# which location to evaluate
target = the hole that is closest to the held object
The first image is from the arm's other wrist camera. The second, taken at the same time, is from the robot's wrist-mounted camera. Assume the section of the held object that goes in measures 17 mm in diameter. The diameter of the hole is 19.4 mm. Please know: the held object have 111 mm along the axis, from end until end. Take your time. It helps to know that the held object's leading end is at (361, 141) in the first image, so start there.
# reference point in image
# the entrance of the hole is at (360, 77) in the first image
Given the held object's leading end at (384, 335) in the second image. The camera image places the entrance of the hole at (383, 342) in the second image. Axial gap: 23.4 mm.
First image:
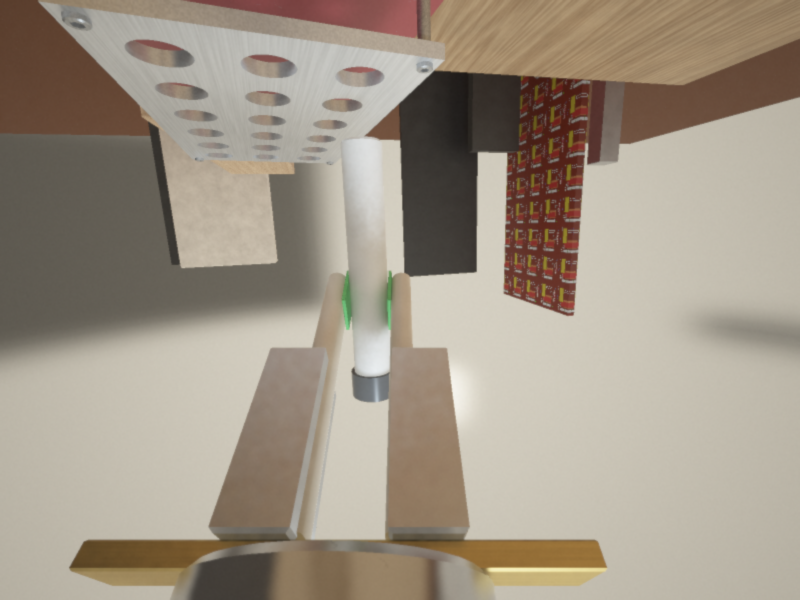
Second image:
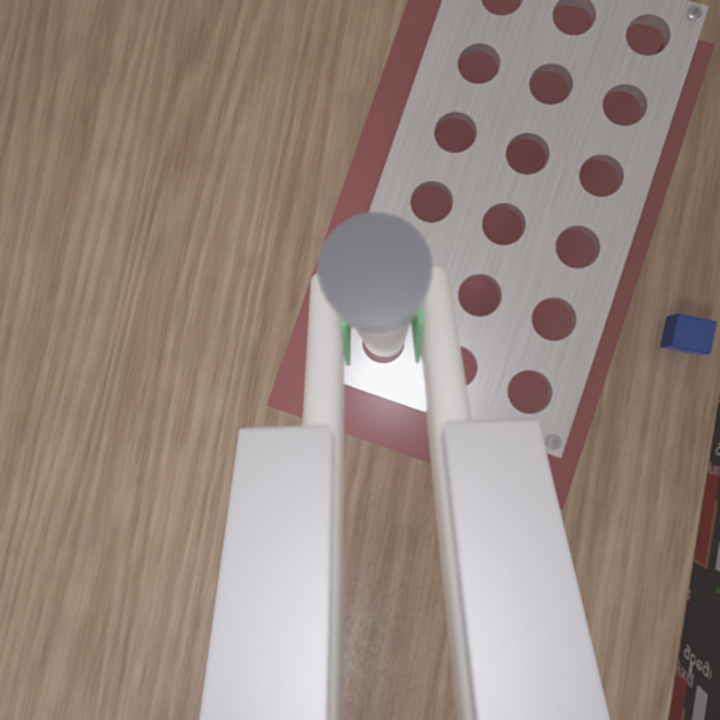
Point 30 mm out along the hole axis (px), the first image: (364, 157)
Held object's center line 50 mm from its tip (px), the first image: (367, 262)
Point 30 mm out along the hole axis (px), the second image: (381, 335)
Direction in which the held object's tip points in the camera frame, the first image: [-0.03, -0.98, -0.20]
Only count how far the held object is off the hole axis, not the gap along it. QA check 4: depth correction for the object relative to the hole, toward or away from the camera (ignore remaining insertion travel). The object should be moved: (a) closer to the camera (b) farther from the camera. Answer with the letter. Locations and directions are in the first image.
a
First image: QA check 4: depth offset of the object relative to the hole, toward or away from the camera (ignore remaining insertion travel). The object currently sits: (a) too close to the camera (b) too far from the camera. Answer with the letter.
b
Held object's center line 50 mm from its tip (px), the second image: (382, 318)
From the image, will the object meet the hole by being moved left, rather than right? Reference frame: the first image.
No
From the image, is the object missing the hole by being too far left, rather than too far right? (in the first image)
Yes
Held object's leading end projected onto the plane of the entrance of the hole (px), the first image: (357, 78)
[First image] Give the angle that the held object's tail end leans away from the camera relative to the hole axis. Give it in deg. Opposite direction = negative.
0
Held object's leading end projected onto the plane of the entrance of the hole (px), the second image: (385, 341)
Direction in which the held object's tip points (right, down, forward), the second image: [0.07, 0.06, 1.00]
